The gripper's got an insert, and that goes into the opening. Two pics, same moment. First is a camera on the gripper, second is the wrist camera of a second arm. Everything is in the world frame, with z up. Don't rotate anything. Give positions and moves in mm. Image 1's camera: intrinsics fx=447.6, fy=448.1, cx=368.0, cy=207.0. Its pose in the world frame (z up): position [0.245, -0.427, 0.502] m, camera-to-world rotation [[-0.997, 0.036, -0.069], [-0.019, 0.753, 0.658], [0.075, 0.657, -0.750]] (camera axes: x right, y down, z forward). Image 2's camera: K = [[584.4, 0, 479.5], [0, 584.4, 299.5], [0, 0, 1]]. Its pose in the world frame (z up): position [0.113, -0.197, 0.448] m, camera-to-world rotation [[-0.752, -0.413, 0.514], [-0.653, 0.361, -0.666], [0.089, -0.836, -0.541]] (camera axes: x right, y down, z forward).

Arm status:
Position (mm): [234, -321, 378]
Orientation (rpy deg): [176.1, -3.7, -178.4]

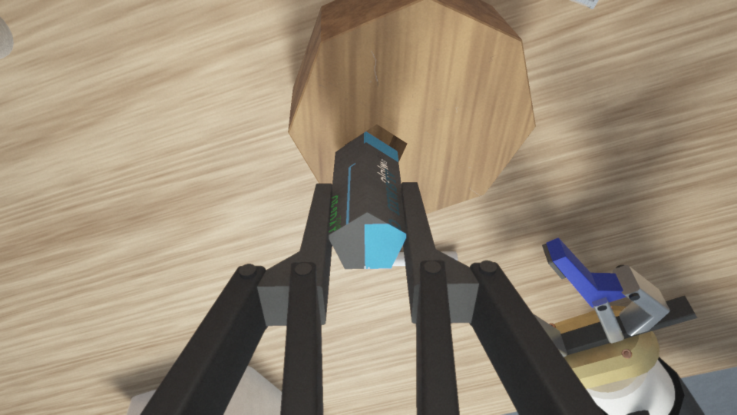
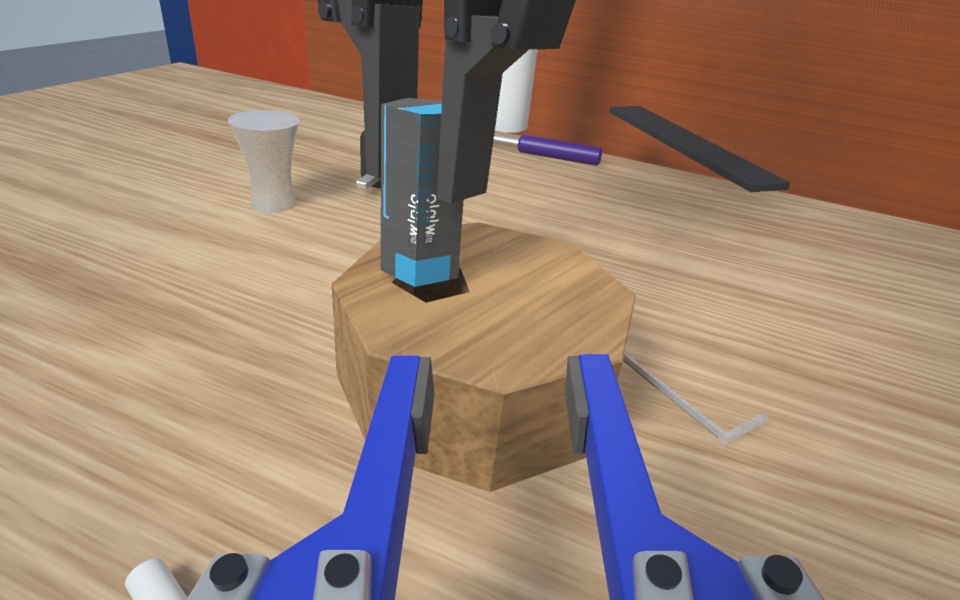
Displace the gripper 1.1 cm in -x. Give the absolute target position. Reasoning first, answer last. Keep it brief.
Now at [234, -321, 378]
Move by [-11, 0, 0]
x: 234 - 11 = 223
y: -321 + 0 = -321
z: 378 + 0 = 378
So: [223, -321, 378]

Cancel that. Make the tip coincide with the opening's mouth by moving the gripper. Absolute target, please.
[230, -322, 375]
